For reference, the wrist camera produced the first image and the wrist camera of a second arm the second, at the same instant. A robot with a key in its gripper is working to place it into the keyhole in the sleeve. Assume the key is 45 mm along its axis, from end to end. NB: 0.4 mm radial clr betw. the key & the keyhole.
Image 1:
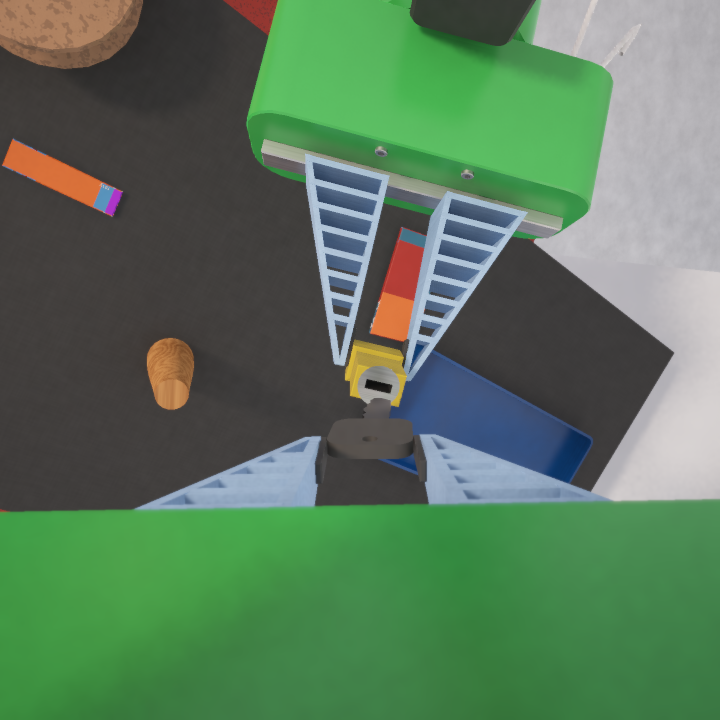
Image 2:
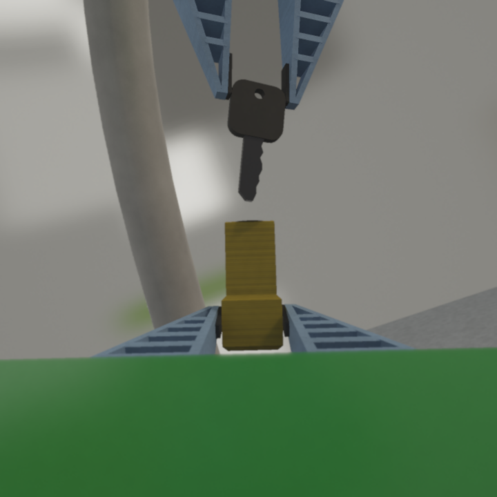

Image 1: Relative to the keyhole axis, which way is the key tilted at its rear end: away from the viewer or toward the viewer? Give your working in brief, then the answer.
If it were straight, the key would be seen about 17° from end-on
It's seen about 15° from end-on
Its rear end leans 17 - 15 = 2° toward the viewer, so its tip points away from the viewer
Answer: toward
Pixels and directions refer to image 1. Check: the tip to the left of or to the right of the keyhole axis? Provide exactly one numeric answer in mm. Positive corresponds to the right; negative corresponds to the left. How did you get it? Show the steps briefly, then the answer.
Tip at (378,401), keyhole at (378,386)
Gap along the axis ≈ 9.1 mm
Pushed straight in, it lands at (376,394)
Its miss has a component of 3.7 px to the left
Scale that way ≈ 2.92 px/mm
Offset = 3.7 / 2.92 = 1.3 mm
Answer: -1.3
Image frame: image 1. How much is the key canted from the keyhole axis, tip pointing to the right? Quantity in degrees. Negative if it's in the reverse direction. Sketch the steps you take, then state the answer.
Tip at (378,401)
30 mm back along its center line: (372,431)
If it were straight, that would be at (384,434)
The difference has a component of 11.4 px to the left
At about 3.74 px/mm, that's 11.4 / 3.74 = 3.0 mm
Its rear end leans asin(3.0 / 30) = 6° that way, so its tip points to the right
Answer: 6
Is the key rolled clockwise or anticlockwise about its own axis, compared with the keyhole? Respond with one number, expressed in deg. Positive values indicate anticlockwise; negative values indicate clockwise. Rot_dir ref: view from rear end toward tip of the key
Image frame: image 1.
15
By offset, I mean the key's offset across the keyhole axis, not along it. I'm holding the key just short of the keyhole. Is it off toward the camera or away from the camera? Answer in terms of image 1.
It's off away from the camera.
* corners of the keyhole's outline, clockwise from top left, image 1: (366,378), (392,384), (390,393), (364,387)
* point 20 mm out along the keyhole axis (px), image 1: (382,403)
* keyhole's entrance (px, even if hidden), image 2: (249,223)
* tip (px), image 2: (248,200)
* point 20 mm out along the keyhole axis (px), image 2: (248,170)
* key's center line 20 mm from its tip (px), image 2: (253,149)
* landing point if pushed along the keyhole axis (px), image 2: (249,225)
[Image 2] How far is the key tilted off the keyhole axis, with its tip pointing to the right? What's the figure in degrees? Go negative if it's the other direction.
-6
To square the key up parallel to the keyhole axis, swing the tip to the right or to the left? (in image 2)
right
